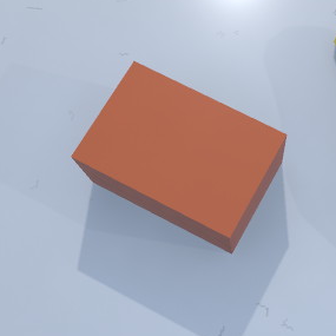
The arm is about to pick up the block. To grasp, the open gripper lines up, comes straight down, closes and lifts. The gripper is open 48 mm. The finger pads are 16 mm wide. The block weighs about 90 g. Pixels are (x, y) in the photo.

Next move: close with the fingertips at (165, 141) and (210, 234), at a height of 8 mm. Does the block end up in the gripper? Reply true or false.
false
